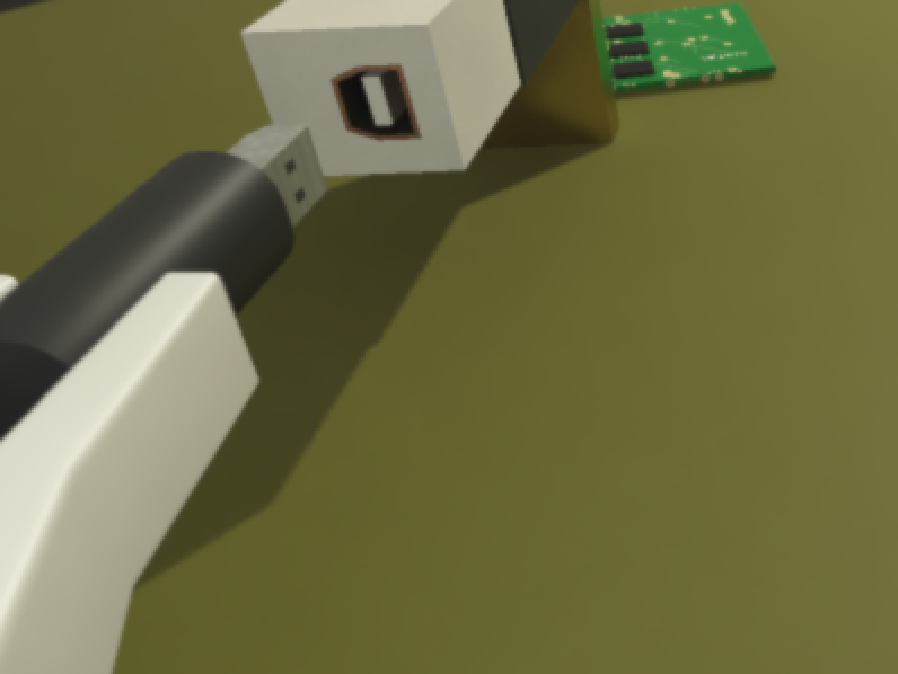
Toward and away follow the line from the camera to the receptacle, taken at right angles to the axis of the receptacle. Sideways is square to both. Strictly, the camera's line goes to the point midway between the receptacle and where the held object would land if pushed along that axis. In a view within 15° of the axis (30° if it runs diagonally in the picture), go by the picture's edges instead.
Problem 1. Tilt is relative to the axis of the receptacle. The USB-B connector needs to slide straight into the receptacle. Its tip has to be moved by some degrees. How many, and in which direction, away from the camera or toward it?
3.1 degrees, away from the camera.
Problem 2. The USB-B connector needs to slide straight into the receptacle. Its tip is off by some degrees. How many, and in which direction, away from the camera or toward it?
3.1 degrees, toward the camera.
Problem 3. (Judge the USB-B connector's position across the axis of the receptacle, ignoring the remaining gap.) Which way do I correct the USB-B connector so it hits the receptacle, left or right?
right
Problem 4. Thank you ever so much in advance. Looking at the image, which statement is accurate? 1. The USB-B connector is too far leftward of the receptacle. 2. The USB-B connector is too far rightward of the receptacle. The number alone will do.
1
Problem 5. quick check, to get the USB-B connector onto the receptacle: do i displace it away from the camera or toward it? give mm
toward the camera, 3.5 mm
